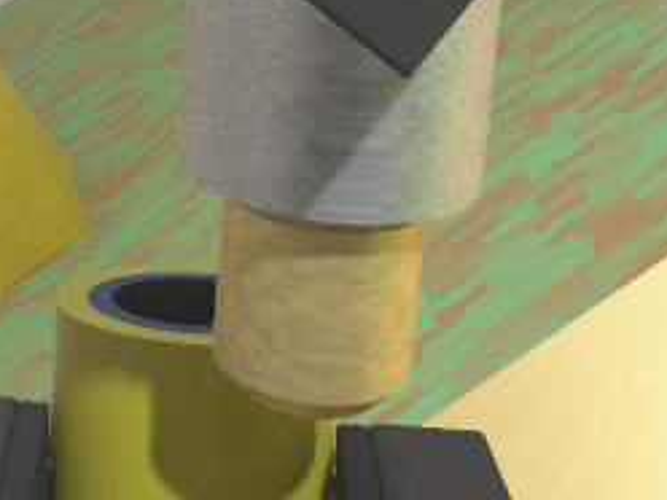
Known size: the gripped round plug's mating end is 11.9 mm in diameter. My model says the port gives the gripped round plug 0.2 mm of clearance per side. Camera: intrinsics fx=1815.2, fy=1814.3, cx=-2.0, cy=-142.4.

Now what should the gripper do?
Tilt the gripped round plug's tail end 2° left and 9° away from the camera, pivoting on its tip. Move the gripped round plug 7 mm left and 19 mm away from the camera. Then guide it straight in.
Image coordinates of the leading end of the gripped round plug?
[308, 385]
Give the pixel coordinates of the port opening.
[196, 302]
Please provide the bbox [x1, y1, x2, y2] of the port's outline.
[111, 279, 282, 327]
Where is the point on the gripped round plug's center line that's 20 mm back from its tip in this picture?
[335, 68]
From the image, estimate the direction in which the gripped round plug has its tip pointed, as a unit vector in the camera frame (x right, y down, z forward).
[-0.05, 0.98, 0.19]
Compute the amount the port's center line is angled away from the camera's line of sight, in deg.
74°
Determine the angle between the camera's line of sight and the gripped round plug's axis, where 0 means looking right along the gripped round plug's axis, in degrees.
64°
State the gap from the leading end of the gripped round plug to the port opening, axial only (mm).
1 mm
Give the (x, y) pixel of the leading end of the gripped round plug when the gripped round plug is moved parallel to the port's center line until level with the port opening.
[307, 397]
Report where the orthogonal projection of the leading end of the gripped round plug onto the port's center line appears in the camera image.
[196, 291]
